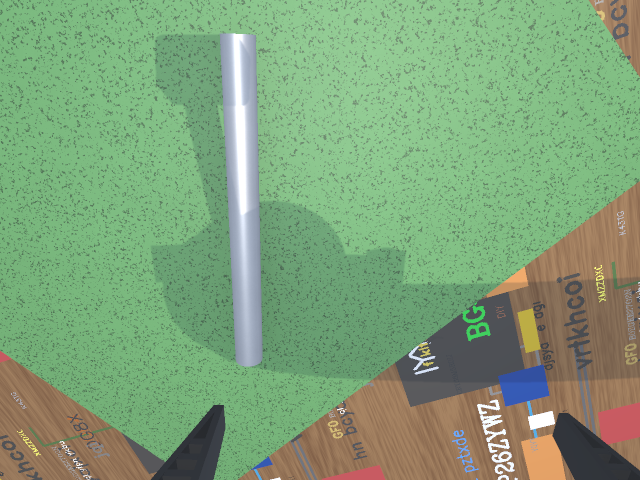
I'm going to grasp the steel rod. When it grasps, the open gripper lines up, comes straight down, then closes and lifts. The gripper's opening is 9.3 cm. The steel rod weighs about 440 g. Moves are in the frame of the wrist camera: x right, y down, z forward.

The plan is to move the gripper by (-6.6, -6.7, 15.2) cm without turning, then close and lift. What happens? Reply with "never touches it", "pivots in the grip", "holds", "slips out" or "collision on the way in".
holds

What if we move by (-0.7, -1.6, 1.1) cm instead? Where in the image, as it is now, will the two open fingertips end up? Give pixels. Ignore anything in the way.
(209, 349) and (513, 357)

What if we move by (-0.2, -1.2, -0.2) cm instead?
(216, 376) and (551, 384)
